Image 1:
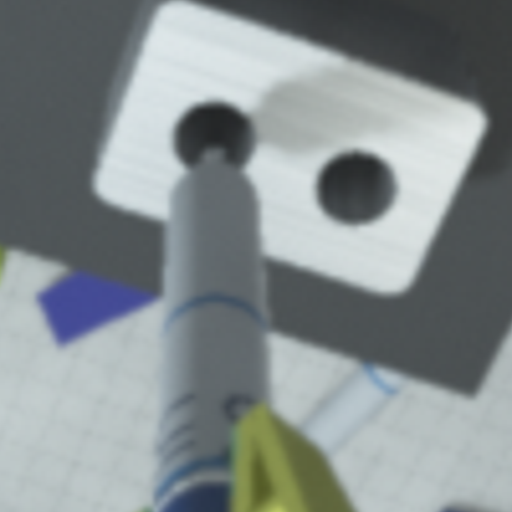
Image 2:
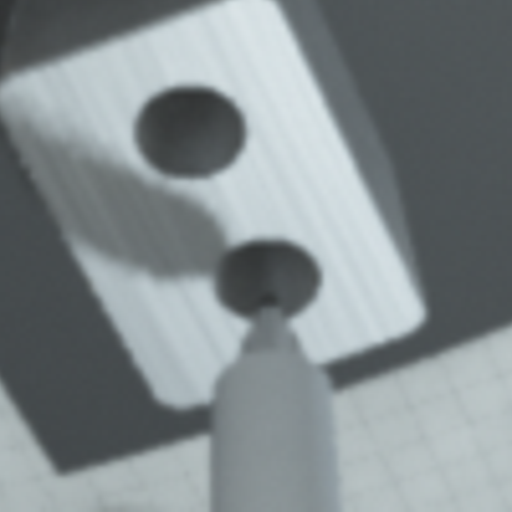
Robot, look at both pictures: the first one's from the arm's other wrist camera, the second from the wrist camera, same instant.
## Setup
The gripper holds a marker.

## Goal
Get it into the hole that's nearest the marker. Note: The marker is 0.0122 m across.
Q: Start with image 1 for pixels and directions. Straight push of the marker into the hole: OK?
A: Yes. It's lined up and straight, so guide it straight in.
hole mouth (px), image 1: [214, 140]
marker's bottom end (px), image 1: [213, 148]
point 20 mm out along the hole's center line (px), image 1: [212, 198]
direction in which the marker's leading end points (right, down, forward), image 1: [0.00, -0.55, 0.84]
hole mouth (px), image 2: [267, 281]
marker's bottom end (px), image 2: [268, 295]
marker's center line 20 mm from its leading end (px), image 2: [272, 397]
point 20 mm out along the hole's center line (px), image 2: [275, 380]
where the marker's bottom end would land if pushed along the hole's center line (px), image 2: [267, 281]
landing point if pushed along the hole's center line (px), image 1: [213, 140]
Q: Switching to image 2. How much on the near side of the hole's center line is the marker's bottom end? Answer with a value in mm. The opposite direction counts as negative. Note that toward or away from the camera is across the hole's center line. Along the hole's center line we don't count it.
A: 0.0
